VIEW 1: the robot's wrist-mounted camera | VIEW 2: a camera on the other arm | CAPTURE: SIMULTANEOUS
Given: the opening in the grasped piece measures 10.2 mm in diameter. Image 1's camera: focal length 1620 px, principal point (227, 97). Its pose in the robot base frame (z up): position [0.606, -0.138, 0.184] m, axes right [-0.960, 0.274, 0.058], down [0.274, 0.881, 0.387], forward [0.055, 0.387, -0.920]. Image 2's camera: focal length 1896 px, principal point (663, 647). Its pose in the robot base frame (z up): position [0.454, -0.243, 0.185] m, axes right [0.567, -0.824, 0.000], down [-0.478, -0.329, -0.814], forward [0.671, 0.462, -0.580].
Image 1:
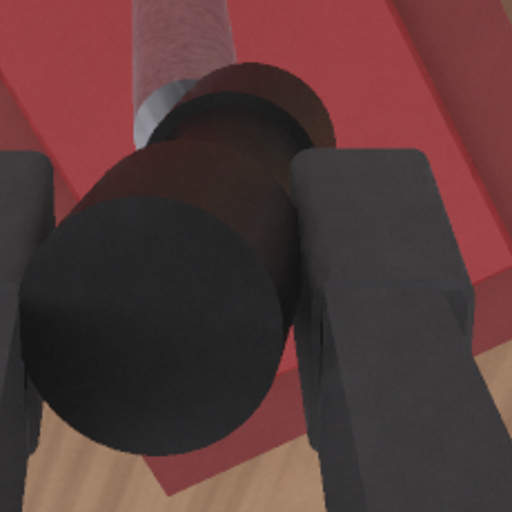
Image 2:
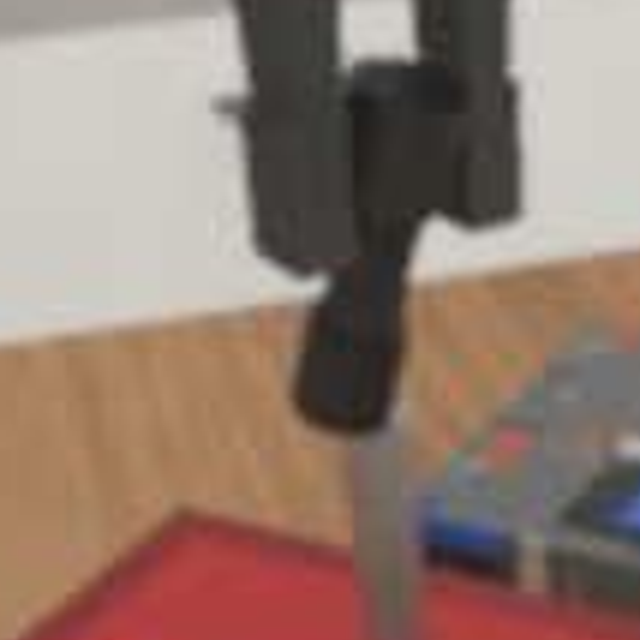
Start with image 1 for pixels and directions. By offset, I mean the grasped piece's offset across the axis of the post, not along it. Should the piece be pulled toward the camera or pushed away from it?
pulled

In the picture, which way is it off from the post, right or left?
right

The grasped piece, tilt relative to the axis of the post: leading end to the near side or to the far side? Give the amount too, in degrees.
Far side, 13.4 deg
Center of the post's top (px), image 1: (190, 132)
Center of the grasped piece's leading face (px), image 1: (252, 144)
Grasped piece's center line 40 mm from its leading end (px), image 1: (166, 295)
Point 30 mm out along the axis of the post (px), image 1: (208, 320)
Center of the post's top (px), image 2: (373, 415)
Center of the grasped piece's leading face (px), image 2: (340, 409)
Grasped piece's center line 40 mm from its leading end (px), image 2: (400, 128)
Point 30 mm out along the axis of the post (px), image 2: (352, 201)
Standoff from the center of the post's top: 2.6 mm
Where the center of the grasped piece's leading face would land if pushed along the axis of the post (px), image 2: (342, 426)
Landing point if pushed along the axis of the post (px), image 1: (249, 131)
